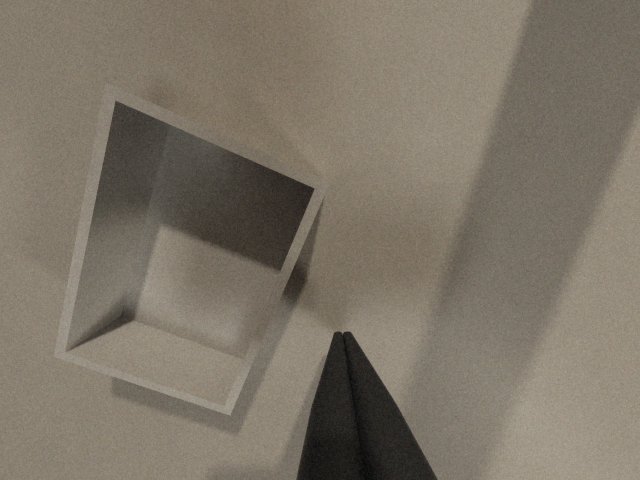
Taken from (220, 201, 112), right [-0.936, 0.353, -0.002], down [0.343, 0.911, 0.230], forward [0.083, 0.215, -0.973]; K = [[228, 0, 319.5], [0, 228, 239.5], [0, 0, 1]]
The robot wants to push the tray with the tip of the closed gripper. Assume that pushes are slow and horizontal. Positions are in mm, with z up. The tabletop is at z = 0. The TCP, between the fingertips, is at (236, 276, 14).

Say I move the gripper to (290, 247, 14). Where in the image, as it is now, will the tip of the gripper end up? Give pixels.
(216, 328)

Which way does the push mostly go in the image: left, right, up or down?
left

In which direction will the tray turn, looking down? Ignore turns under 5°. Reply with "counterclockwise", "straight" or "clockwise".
clockwise

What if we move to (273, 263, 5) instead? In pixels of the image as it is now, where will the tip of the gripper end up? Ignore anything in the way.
(267, 333)

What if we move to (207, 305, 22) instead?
(423, 386)

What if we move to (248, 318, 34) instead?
(352, 458)
